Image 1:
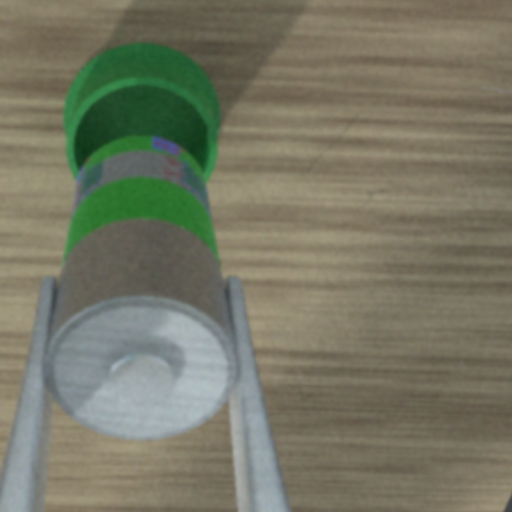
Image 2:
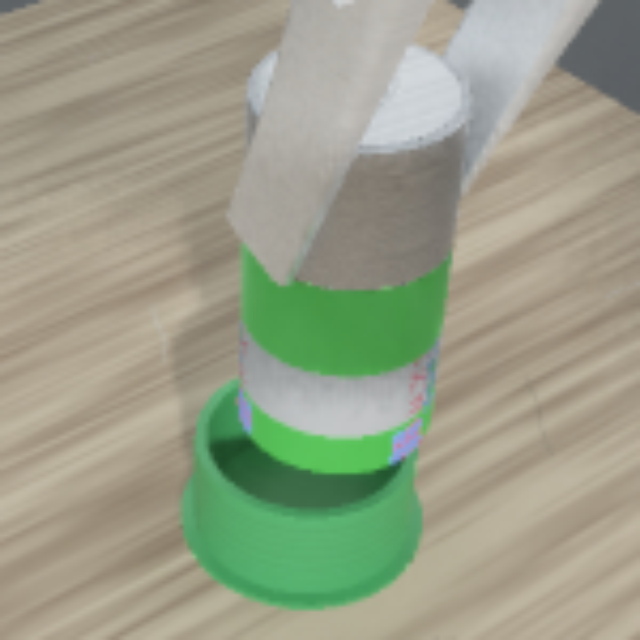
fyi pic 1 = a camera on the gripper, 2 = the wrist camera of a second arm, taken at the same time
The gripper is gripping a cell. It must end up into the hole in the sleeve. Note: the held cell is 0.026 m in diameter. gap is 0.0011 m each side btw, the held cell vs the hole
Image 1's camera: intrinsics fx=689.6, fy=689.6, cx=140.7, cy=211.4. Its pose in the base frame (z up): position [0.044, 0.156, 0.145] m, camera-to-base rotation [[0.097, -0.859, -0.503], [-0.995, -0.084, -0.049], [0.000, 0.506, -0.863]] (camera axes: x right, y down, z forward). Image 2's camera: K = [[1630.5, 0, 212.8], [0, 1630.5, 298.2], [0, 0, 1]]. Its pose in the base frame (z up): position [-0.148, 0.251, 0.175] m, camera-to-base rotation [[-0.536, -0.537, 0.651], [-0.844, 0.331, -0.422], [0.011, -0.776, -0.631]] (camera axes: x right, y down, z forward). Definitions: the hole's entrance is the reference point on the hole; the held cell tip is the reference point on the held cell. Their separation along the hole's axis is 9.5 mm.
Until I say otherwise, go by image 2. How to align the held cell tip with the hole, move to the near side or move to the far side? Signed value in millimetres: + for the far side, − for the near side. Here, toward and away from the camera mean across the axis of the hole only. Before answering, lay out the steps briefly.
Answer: Image 2: tip at (334, 407), hole at (306, 436)
Image 1: tip at (141, 195), hole at (142, 150)
Let g be the gap along the axis, d the offset away from image 2's camera, and s the offset to the right in image 2
s ≈ 3.5 mm
In image 2 it looks 4.2 mm out along the axis: 0.72 g + 0.69 d - 0.01 s = 4.2
In image 1 it looks 8.8 mm out along the axis: 0.43 g - 0.65 d + 0.63 s = 8.8
Solving: g = 9.6 mm, d = -3.8 mm
=> 3.8

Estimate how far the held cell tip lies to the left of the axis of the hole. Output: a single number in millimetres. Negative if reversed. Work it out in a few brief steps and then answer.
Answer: Tip at (334, 407), hole at (306, 436)
Gap along the axis ≈ 9.5 mm
Pushed straight in, it lands at (330, 457)
Its miss has a component of 25.1 px right
Scale that way ≈ 7.2 px/mm
Offset = 25.1 / 7.2 = 3.5 mm
=> -3.5
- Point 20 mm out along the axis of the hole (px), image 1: (142, 198)
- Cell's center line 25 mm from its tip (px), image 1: (141, 268)
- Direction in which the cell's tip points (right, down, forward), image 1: [0.00, -0.51, 0.86]
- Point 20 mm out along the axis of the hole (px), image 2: (313, 327)
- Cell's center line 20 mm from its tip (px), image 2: (343, 291)
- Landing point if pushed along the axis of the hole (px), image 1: (141, 173)

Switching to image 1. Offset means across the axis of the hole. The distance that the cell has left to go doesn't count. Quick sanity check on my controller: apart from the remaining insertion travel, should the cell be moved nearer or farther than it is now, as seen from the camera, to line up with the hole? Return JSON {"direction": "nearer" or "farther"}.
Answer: {"direction": "nearer"}

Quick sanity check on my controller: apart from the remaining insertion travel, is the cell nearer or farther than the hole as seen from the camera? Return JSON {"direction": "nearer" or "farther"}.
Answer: {"direction": "farther"}
